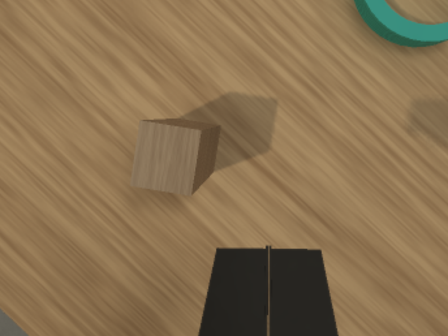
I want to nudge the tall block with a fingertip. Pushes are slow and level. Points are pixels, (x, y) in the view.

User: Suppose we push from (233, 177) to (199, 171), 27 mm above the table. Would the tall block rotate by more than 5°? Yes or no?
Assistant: Yes

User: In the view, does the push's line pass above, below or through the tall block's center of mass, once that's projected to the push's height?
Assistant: Below it

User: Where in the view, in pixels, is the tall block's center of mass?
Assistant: (183, 150)

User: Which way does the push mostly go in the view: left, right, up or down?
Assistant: left
